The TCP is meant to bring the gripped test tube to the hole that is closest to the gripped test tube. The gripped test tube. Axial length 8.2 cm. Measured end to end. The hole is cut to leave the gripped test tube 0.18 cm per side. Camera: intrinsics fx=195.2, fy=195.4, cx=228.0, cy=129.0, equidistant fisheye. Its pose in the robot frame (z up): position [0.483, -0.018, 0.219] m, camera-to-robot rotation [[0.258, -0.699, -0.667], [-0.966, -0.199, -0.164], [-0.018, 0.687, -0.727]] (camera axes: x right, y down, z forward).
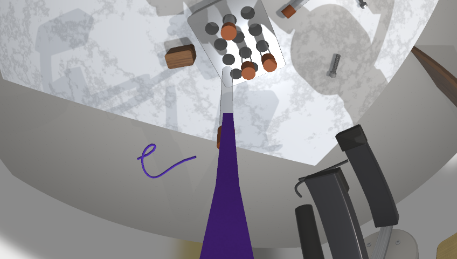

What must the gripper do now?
Tilt the gripped test tube's rear end 7 degrees nearer to the camera, pivoting on its leading end. Then push it straight in.
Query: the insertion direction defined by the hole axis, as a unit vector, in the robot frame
[0.00, 0.00, -1.00]
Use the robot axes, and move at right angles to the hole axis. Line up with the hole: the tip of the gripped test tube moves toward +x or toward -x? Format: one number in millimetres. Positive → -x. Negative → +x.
-1.1
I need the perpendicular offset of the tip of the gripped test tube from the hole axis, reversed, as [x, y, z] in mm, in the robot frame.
[1.1, -0.6, 0.0]
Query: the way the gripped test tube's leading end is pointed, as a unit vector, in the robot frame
[0.11, 0.04, -0.99]
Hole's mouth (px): [228, 59]
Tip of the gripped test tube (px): [227, 69]
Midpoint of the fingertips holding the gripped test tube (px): [227, 129]
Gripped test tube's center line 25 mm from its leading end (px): [227, 86]
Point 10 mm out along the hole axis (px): [228, 63]
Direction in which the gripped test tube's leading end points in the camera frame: [0.01, -0.77, 0.64]
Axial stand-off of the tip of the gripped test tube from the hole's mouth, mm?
Hard to tell at this size: about 4 to 25 mm. A closer look would help.
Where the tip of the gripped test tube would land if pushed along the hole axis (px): [227, 60]
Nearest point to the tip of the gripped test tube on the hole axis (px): [228, 69]
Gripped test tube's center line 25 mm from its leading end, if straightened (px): [226, 83]
